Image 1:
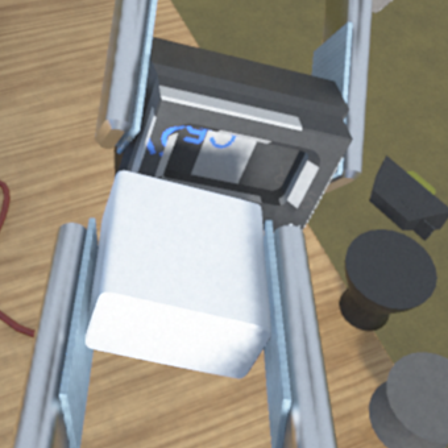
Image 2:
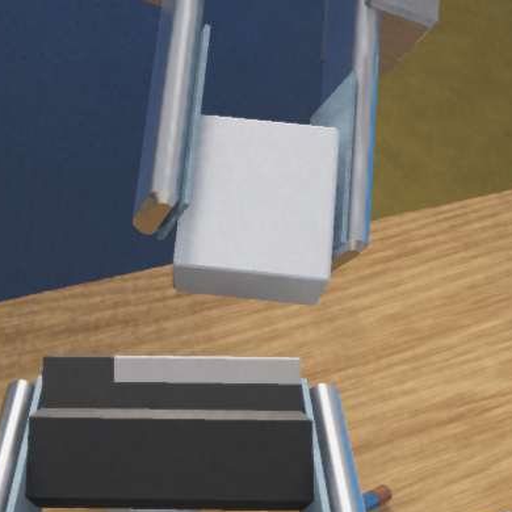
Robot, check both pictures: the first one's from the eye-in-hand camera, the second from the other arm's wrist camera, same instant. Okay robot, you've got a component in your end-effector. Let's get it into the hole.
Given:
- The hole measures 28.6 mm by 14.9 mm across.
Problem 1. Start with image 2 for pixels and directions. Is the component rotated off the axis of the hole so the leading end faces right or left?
left
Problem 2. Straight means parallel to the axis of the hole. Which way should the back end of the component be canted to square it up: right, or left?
It should be canted left.
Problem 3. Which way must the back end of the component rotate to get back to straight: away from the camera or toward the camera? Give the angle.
Toward the camera, 4°
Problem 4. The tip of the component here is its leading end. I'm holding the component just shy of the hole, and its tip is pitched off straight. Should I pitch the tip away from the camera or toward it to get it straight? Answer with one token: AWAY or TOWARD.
AWAY
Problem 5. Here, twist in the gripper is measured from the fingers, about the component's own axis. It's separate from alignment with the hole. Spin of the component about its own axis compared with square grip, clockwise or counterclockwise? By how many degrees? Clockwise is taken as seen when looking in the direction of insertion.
clockwise, 17°
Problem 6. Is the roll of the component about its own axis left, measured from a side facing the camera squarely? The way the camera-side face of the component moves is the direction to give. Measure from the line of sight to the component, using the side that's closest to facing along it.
no
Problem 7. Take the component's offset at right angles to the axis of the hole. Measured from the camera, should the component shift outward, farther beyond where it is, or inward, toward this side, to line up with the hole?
Inward
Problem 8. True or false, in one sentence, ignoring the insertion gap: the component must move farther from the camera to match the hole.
False, it must not move farther from the camera.
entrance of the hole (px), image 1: [236, 173]
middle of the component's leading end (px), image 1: [180, 213]
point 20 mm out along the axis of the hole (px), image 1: [253, 237]
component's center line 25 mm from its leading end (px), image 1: [177, 316]
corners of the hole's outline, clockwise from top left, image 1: [181, 130], [313, 158], [285, 213], [160, 188]
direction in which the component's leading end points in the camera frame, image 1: [0.04, -0.68, 0.74]
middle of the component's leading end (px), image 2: [247, 286]
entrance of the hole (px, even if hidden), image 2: [172, 369]
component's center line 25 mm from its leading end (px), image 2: [259, 162]
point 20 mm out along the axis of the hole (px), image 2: [174, 261]
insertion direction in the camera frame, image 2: [-0.01, 0.99, -0.16]
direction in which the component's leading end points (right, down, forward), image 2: [-0.11, 0.97, -0.22]
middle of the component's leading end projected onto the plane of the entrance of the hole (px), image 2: [248, 371]
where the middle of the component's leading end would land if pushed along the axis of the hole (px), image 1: [173, 164]
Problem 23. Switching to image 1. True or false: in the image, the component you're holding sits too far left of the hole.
True
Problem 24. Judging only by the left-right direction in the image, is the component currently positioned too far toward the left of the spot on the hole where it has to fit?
Yes
